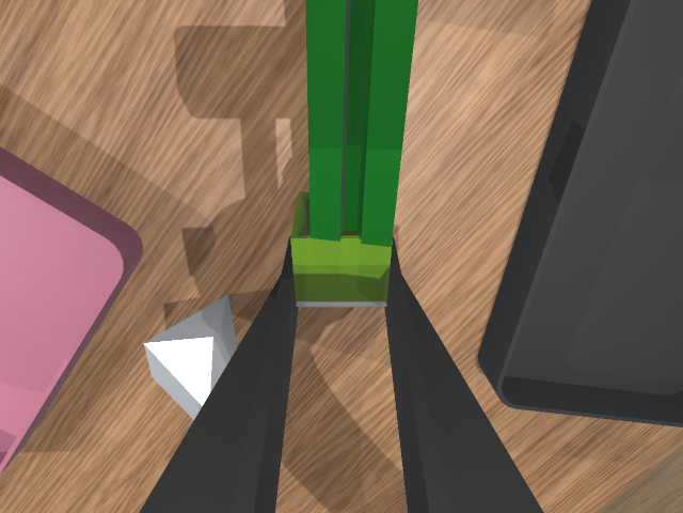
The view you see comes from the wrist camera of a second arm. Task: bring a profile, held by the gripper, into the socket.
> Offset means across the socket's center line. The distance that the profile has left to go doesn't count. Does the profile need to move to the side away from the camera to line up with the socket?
Yes

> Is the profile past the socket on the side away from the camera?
No

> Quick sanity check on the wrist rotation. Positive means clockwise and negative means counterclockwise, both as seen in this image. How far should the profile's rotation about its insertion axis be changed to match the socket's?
-9°

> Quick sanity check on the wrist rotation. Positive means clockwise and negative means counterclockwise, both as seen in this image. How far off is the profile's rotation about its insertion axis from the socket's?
9°

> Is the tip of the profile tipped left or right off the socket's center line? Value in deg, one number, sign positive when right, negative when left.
-1

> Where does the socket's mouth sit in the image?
(341, 213)

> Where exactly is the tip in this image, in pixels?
(355, 222)

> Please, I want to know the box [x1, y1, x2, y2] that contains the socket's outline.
[300, 195, 382, 233]

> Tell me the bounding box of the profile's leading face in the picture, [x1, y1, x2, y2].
[310, 201, 395, 247]

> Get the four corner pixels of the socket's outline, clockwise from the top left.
(305, 195), (377, 195), (382, 233), (300, 233)

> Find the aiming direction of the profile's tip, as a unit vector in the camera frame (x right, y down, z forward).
[-0.02, 0.82, 0.57]

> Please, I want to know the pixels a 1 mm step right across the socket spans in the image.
3.6

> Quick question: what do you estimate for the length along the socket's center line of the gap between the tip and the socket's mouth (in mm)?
0.5 mm

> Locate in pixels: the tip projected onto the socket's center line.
(341, 211)

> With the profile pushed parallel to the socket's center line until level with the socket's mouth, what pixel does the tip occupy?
(355, 224)
